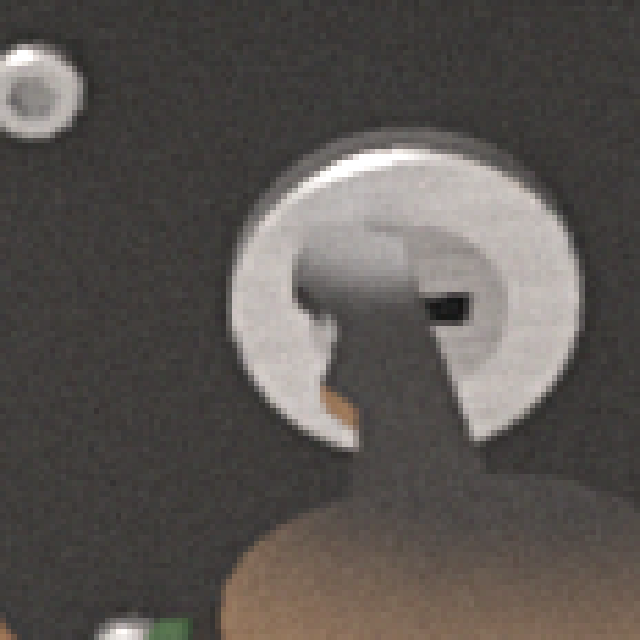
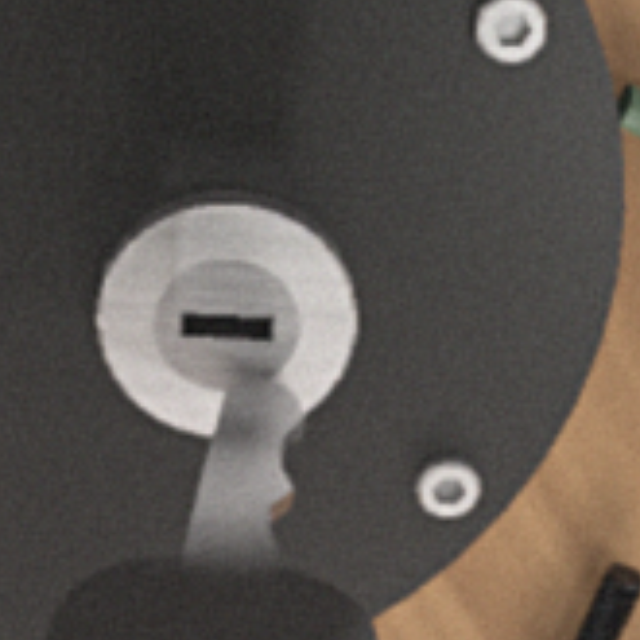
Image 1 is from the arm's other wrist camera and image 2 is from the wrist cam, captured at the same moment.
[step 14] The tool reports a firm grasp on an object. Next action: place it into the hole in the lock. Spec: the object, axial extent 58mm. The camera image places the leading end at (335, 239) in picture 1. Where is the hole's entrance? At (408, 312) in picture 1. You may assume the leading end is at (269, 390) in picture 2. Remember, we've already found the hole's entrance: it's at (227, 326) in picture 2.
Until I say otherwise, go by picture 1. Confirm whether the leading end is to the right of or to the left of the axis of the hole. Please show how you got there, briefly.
Leading end at (335, 239), hole at (408, 312)
Gap along the axis ≈ 0.3 mm
Pushed straight in, it lands at (335, 237)
Its miss has a component of 66.1 px to the left
Scale that way ≈ 14.16 px/mm
Offset = 66.1 / 14.16 = 4.7 mm
Answer: left
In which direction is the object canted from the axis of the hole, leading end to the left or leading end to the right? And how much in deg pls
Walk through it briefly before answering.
Leading end at (335, 239)
30 mm back along its center line: (410, 475)
If it were straight, that would be at (349, 482)
The difference has a component of 61.2 px to the right
At about 16.92 px/mm, that's 61.2 / 16.92 = 3.6 mm
Its rear end leans asin(3.6 / 30) = 7° that way, so its leading end points to the left
Answer: left, 7 degrees
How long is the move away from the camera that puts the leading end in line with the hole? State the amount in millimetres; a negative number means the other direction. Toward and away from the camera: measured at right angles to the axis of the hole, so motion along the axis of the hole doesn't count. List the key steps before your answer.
Picture 1: leading end at (335, 239), hole at (408, 312)
Picture 2: leading end at (269, 390), hole at (227, 326)
Let g be the gap along the axis, d the offset away from picture 1's camera, and s the offset to the right in picture 1
s ≈ -4.7 mm
In picture 1 it looks -5.7 mm out along the axis: 0.51 g + 0.86 d + 0.02 s = -5.7
In picture 2 it looks 6.4 mm out along the axis: 0.43 g - 0.9 d - 0.06 s = 6.4
Solving: g = 0.3 mm, d = -6.7 mm
Answer: +6.7
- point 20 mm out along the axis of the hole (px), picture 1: (424, 470)
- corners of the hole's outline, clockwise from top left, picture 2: (180, 312), (274, 316), (272, 341), (179, 336)
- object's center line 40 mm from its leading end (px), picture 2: (220, 623)
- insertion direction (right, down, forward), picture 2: [0.01, -0.57, 0.82]
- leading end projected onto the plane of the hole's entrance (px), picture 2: (269, 389)
